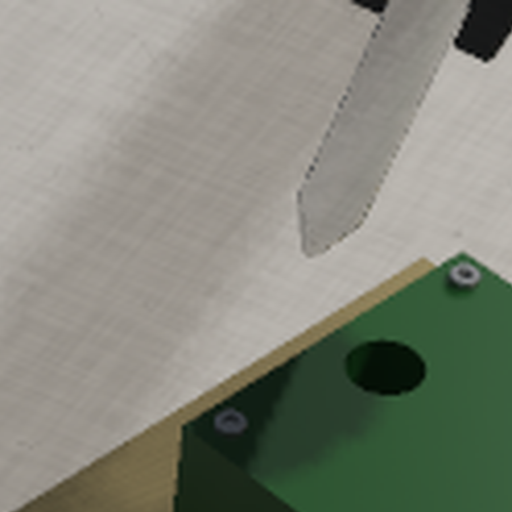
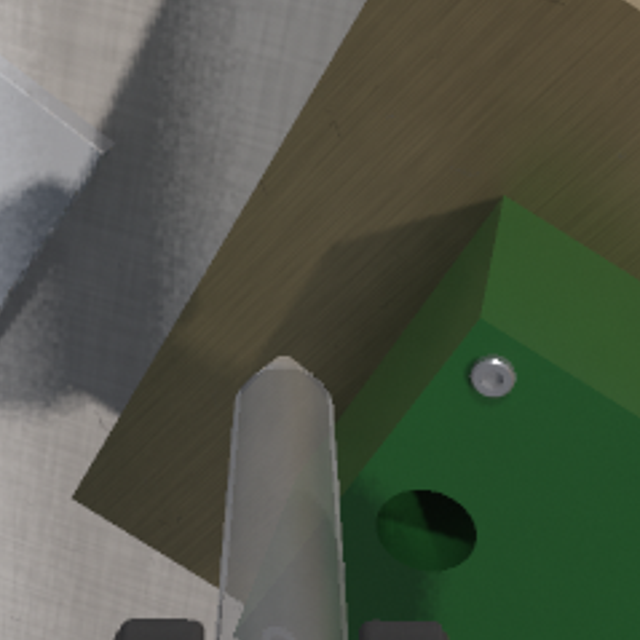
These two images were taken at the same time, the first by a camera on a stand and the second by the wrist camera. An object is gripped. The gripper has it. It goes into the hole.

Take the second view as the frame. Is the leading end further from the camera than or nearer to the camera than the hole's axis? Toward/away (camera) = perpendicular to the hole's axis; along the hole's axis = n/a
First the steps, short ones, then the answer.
The second view: leading end at (283, 365), hole at (425, 531)
The first view: leading end at (309, 251), hole at (385, 367)
Let g be the gap along the axis, d the offset away from the second view's camera, and s the offset to the right in the second view
s ≈ -24.3 mm
In the second view it looks -16.0 mm out along the axis: 0.63 g + 0.77 d + 0.1 s = -16.0
In the first view it looks 17.4 mm out along the axis: 0.75 g - 0.61 d - 0.25 s = 17.4
Solving: g = 0.5 mm, d = -18.0 mm
Answer: Nearer
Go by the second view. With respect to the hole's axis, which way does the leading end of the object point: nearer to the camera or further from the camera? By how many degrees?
Further, 4°
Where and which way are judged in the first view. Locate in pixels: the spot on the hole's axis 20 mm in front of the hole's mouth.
(401, 273)
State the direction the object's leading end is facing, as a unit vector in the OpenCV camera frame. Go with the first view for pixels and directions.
[-0.20, 0.55, 0.81]
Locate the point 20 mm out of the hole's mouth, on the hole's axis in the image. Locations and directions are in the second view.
(403, 636)
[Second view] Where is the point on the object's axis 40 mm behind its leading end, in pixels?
(282, 575)
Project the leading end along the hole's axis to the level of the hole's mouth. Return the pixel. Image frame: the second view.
(284, 363)
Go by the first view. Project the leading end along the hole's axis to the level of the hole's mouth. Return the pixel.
(309, 253)
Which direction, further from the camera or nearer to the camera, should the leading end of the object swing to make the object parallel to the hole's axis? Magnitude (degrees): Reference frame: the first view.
Nearer, 2°
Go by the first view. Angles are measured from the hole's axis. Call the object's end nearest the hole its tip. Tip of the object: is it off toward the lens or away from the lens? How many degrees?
Away from the lens, 2°
